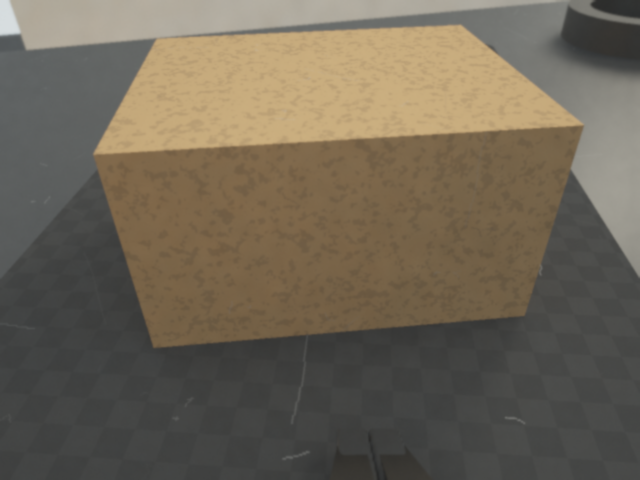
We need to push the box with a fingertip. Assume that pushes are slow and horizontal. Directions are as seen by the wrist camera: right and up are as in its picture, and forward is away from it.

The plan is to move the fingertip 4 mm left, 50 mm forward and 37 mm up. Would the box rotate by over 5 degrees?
No.

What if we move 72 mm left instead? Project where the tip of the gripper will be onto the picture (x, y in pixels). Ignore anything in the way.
(78, 443)

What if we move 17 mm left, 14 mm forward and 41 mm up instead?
(302, 276)
